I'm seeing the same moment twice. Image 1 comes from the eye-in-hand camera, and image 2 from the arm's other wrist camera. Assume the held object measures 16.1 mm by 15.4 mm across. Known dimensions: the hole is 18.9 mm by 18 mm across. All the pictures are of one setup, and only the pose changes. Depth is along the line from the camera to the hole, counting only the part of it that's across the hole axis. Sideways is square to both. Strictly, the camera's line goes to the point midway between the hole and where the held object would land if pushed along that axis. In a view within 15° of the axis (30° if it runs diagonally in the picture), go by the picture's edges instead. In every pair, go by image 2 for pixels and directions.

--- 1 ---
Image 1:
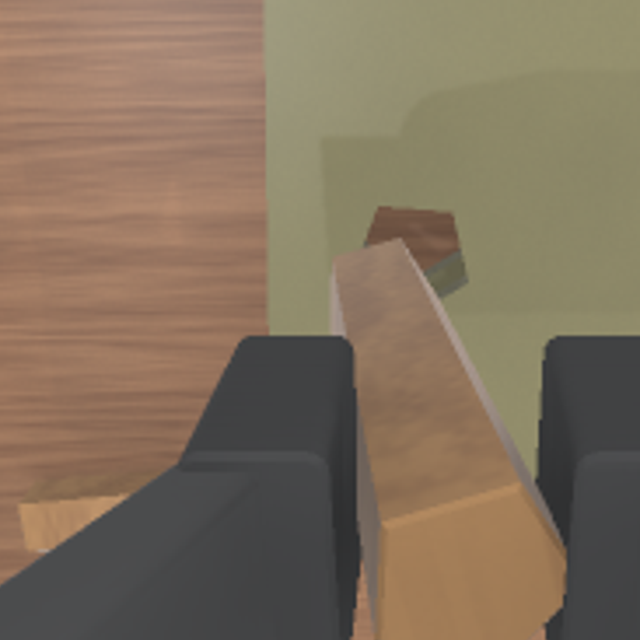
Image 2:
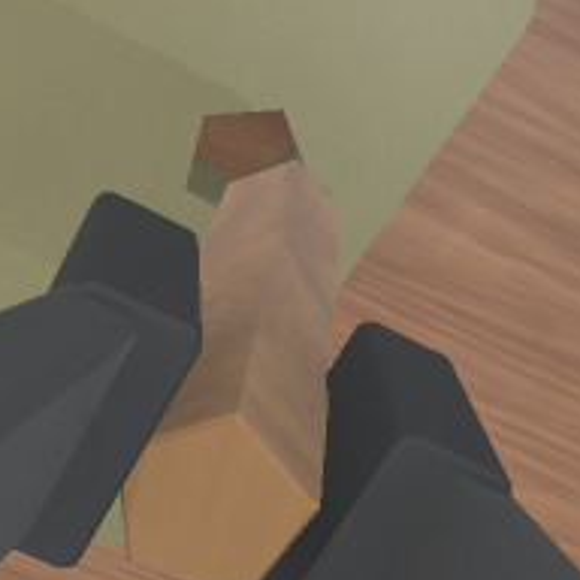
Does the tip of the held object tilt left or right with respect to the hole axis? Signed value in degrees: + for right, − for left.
8
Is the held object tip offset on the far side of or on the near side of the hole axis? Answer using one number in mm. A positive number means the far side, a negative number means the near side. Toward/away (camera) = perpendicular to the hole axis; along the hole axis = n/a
3.2
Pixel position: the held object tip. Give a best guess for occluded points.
(280, 216)
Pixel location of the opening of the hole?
(246, 165)
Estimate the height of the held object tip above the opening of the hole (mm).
17.9 mm

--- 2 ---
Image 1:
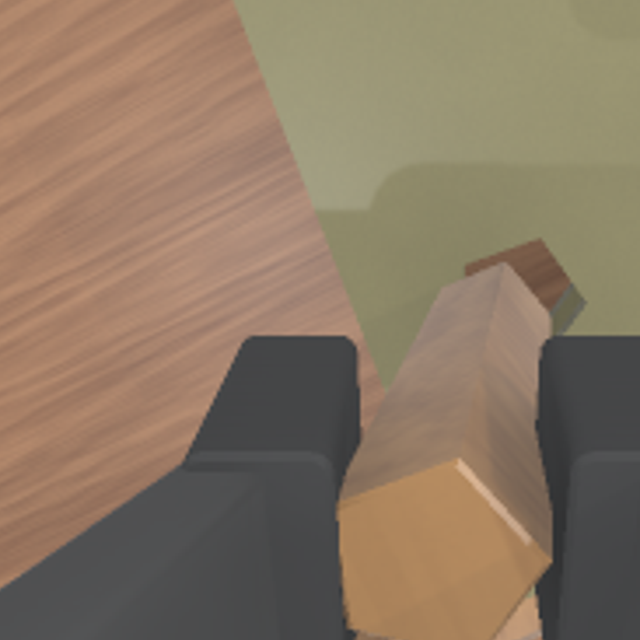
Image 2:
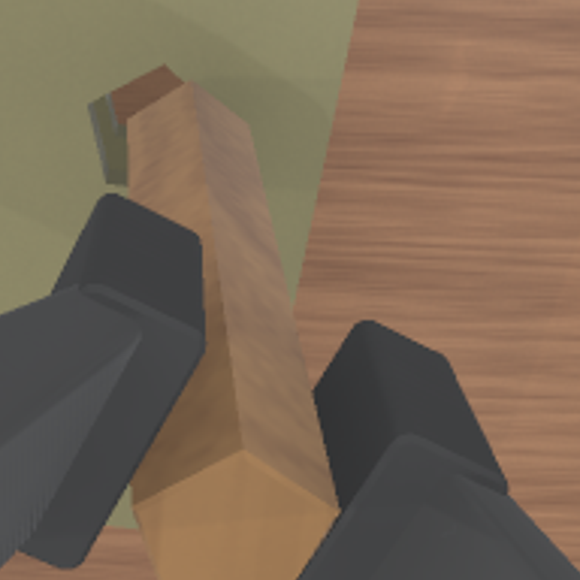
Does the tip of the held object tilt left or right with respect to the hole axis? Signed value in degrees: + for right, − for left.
-4
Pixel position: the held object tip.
(186, 138)
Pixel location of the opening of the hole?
(154, 135)
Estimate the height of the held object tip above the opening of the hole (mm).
0.7 mm

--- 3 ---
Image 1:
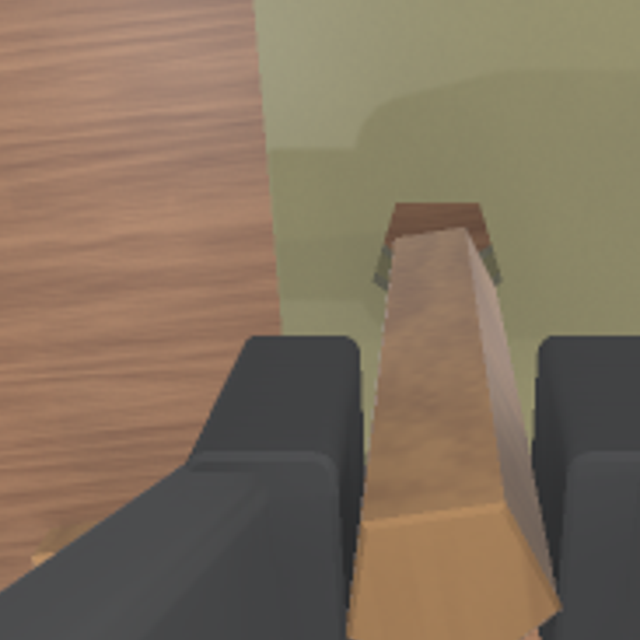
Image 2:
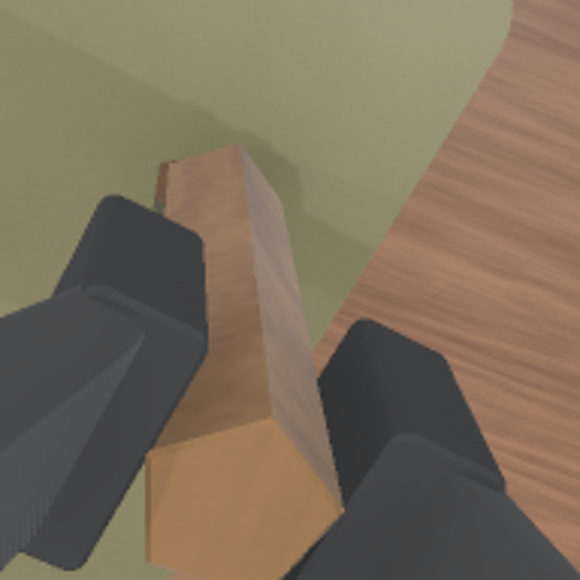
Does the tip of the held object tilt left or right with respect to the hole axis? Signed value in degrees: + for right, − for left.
1
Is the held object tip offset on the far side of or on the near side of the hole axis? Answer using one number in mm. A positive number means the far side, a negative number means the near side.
-2.1
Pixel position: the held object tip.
(218, 198)
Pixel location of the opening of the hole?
(210, 212)
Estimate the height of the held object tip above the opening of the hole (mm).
0.8 mm

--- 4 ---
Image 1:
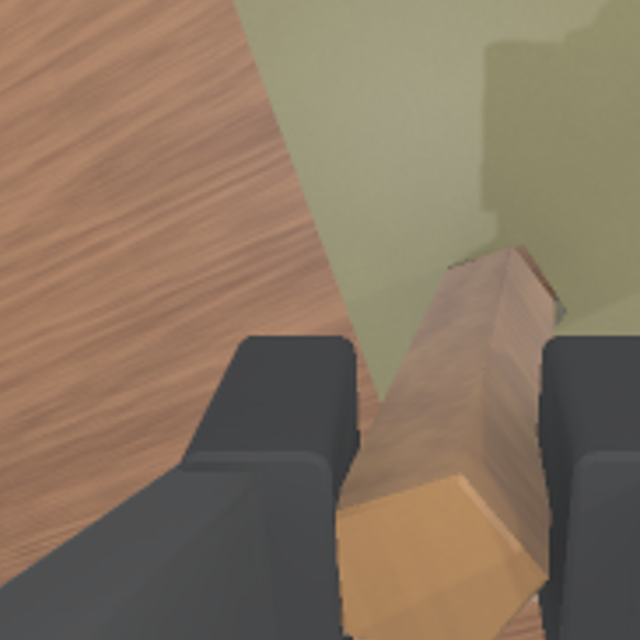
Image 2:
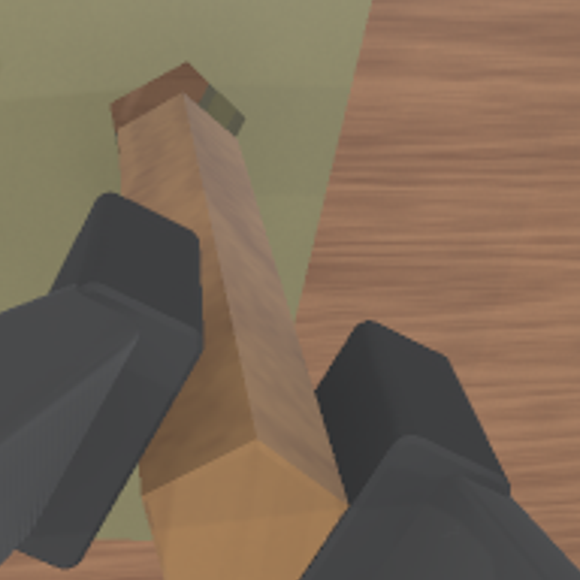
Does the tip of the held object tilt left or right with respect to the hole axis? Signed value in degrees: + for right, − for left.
6
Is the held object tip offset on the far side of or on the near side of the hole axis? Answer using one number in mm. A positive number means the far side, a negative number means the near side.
1.4
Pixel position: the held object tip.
(175, 151)
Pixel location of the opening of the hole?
(174, 133)
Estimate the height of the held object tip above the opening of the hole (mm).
2.6 mm

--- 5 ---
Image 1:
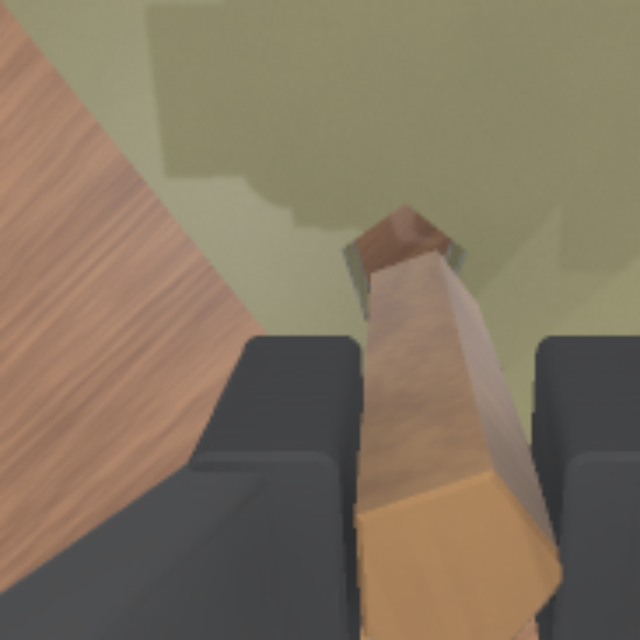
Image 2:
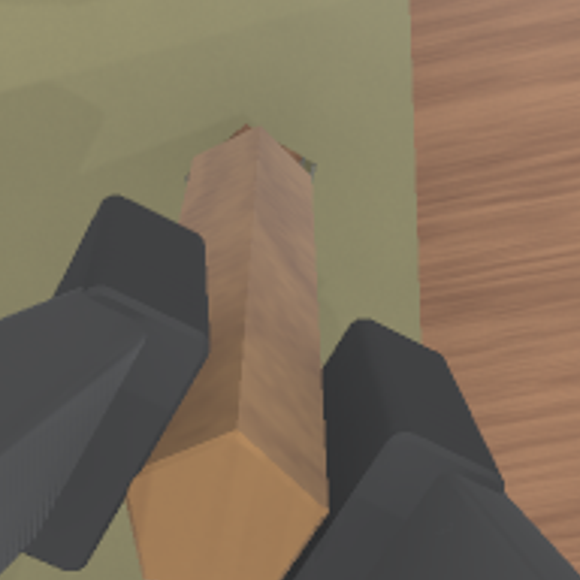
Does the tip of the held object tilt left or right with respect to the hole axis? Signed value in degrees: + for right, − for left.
1
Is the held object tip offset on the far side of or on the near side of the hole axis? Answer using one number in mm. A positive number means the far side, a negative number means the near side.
-3.6
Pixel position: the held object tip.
(249, 183)
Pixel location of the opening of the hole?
(251, 191)
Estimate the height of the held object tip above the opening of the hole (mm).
8.1 mm

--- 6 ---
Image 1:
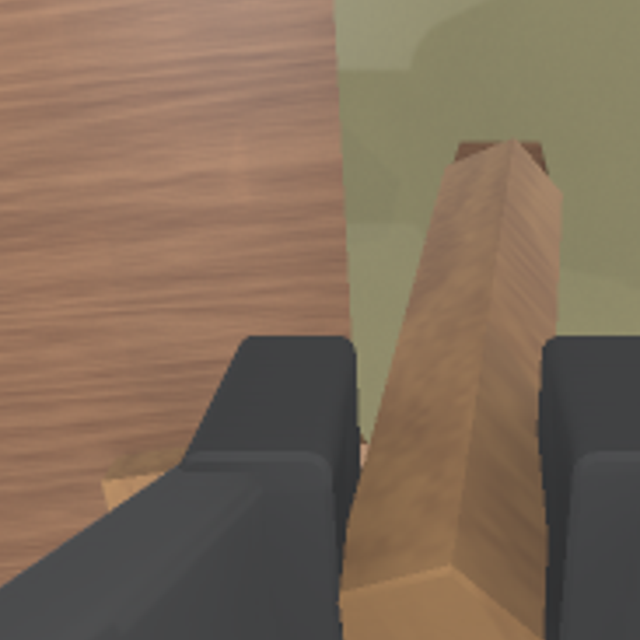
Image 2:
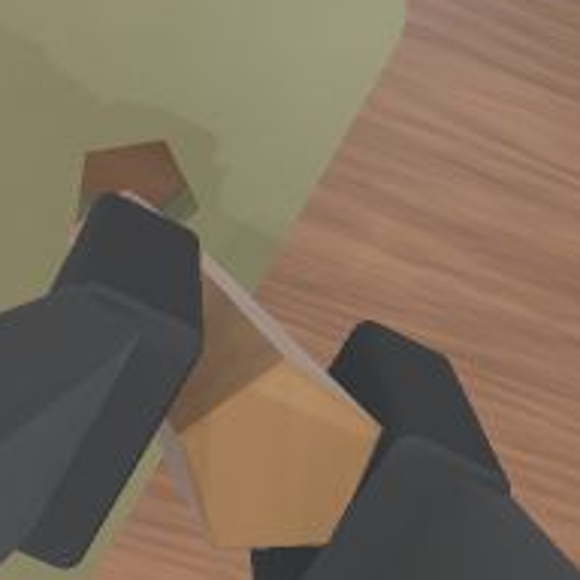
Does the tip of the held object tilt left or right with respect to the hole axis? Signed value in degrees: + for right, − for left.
-8
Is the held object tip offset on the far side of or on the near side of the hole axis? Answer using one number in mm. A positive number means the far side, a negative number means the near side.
3.4
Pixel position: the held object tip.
(124, 248)
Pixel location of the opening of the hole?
(134, 199)
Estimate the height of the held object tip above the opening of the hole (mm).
13.1 mm
